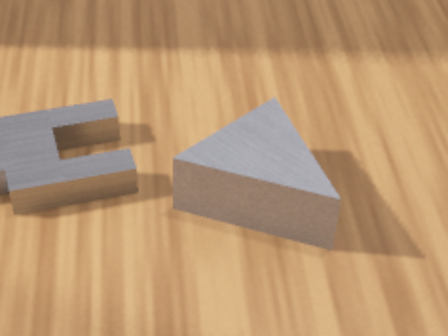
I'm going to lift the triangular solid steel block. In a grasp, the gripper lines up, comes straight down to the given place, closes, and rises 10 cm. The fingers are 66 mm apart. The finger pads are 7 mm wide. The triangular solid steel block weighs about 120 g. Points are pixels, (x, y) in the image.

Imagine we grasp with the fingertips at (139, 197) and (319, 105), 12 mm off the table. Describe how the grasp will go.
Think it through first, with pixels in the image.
Way in: clear.
The fingers overlap it by 7 mm from their tips.
Width at the pads: 39 mm
Once gripped, the pads press on it head-on.
Weight: about 120 g
Center of mass: (259, 175), 12 mm horizontally from the middle of where it's gripped
The pads can hold that.
Answer: It's held firmly, and lifts cleanly.
